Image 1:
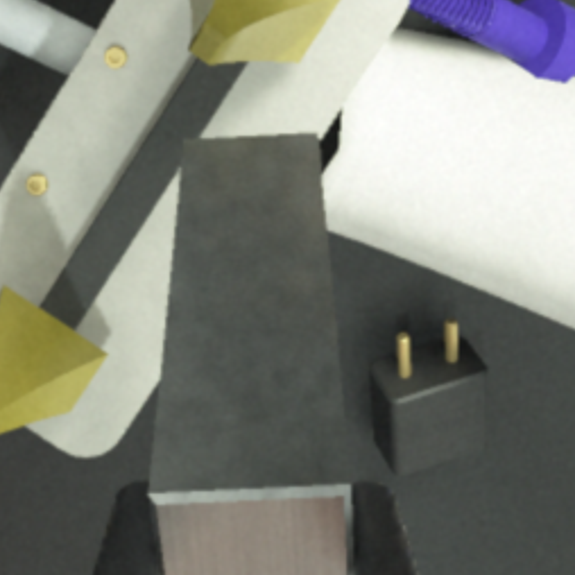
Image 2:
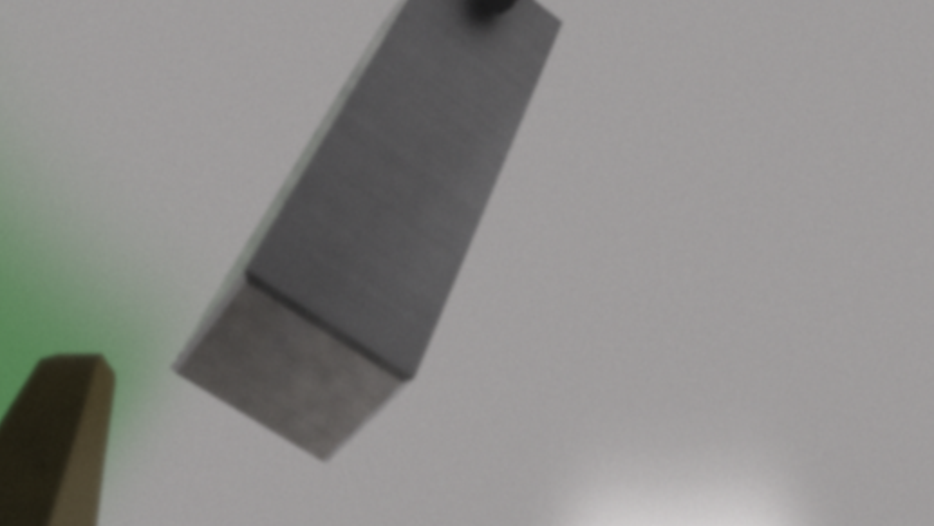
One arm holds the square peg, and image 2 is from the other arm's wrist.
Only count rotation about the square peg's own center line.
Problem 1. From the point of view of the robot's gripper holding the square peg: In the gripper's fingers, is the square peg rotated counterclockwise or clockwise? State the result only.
counterclockwise
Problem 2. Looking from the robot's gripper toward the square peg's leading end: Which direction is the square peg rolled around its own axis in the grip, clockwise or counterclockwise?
counterclockwise
